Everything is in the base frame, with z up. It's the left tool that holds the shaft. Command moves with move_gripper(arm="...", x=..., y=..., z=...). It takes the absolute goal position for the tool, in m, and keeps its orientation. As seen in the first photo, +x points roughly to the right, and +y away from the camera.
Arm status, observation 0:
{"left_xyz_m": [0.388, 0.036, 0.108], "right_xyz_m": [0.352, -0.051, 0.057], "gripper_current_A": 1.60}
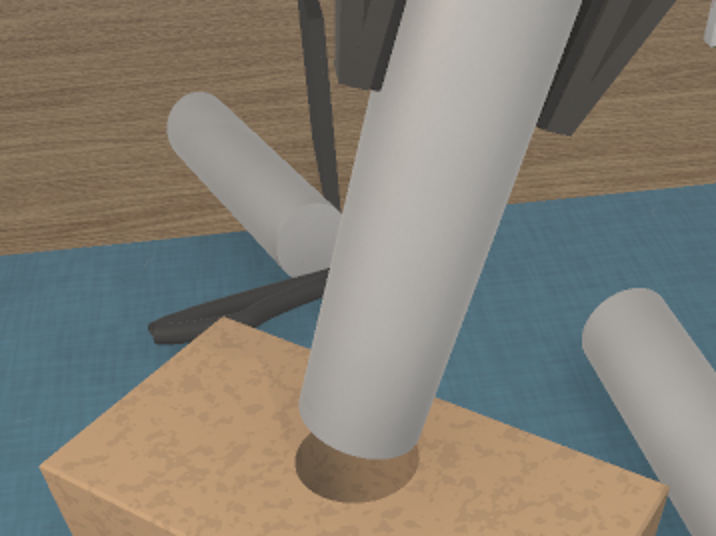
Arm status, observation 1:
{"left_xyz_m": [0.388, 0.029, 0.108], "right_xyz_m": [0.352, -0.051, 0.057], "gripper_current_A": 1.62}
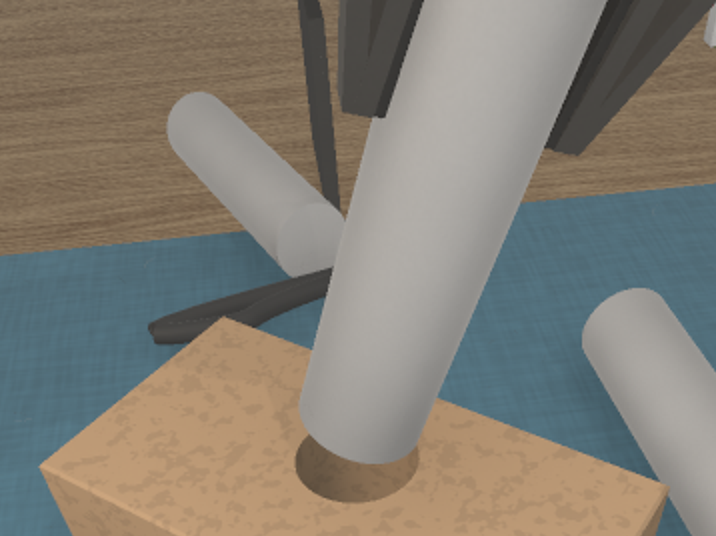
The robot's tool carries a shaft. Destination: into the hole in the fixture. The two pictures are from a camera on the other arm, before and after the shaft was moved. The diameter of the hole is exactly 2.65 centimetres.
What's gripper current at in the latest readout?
1.62 A
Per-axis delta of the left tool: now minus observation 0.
[0.000, -0.007, 0.000]
